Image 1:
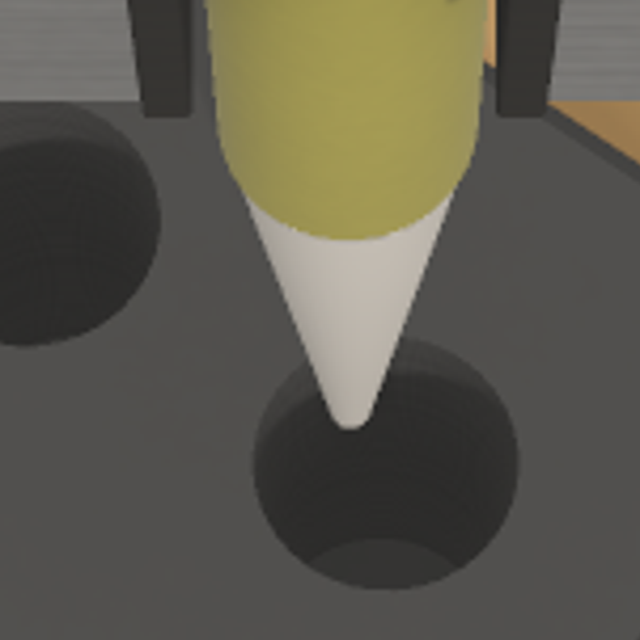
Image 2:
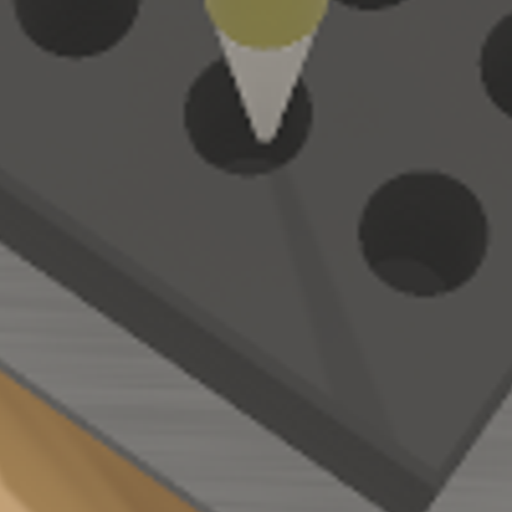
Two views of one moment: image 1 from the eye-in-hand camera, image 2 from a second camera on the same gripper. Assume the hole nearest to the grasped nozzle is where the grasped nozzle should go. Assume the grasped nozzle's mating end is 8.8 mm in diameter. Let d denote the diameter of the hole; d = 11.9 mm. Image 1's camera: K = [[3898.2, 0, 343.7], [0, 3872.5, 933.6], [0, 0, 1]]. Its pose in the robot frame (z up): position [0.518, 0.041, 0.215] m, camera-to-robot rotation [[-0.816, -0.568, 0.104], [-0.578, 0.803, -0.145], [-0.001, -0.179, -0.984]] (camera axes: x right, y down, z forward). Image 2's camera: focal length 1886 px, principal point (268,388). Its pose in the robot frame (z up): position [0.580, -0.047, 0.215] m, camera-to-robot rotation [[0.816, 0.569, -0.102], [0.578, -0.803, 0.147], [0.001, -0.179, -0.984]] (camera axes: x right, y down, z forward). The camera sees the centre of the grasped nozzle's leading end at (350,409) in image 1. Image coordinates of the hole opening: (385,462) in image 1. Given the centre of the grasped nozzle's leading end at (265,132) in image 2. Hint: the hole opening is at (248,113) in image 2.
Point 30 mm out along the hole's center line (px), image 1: (393,221)
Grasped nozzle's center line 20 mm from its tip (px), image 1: (349,250)
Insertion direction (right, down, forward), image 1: [0.00, 0.18, 0.98]
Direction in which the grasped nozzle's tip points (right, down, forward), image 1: [0.00, 0.18, 0.98]
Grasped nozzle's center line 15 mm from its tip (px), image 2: (265,76)
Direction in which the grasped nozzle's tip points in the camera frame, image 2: [0.00, 0.18, 0.98]
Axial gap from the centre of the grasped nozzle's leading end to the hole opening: 1 mm
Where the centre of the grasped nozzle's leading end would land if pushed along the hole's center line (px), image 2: (265,136)
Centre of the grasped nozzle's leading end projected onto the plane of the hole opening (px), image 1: (350,416)

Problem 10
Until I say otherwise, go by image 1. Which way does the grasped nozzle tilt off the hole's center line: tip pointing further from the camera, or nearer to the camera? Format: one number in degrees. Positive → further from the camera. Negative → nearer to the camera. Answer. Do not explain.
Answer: 0

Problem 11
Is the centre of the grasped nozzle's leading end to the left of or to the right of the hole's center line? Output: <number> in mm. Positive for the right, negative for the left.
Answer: -2

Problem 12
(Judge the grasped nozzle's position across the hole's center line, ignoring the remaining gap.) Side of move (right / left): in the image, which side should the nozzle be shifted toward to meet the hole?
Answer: Right

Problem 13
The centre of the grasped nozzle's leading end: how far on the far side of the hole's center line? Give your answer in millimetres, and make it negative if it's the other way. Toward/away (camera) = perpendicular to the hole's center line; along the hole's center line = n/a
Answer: 2

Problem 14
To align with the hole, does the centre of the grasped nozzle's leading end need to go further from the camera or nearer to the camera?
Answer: Nearer
